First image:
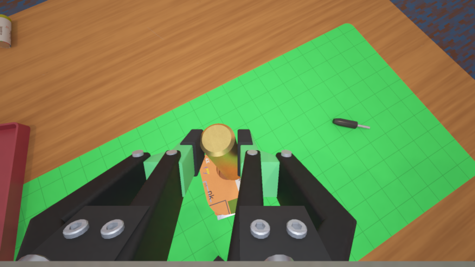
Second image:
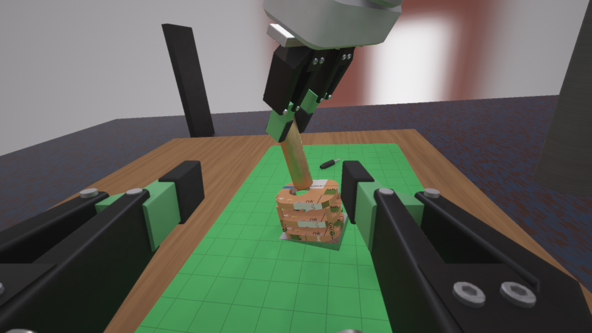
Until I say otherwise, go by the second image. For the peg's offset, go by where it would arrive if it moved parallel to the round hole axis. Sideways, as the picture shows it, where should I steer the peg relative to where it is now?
Further left
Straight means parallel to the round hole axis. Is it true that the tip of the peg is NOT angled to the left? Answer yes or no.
yes
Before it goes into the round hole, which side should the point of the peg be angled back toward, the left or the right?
It should be angled back toward the left.
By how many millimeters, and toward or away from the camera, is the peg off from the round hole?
2.9 mm away from the camera.
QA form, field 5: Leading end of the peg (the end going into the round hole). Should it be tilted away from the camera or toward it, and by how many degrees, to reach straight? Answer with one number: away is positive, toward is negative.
-2°
